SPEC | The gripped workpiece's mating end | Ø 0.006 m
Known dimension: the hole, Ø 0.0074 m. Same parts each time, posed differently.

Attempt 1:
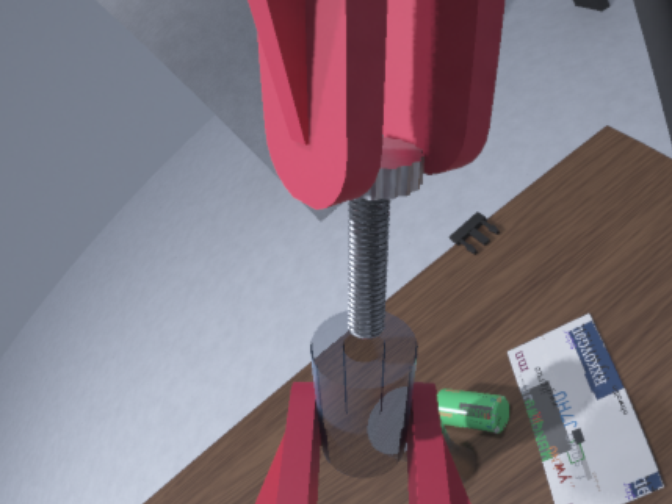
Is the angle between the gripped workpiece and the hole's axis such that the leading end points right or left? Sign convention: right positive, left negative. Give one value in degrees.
-1
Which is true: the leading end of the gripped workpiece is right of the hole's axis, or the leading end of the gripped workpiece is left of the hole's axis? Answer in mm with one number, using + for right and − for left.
0
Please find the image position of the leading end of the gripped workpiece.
[366, 328]
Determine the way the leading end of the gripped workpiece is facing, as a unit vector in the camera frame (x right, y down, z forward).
[-0.01, 0.74, 0.67]

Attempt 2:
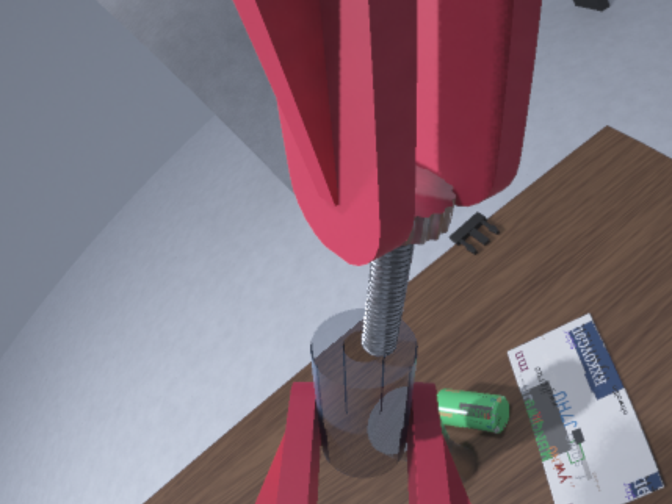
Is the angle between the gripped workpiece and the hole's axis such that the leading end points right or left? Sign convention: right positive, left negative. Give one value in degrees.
-4
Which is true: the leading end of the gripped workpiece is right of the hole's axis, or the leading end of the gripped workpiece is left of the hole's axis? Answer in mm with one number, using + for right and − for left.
3
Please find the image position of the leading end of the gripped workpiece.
[379, 344]
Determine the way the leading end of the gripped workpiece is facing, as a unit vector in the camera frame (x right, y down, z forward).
[-0.07, 0.64, 0.77]
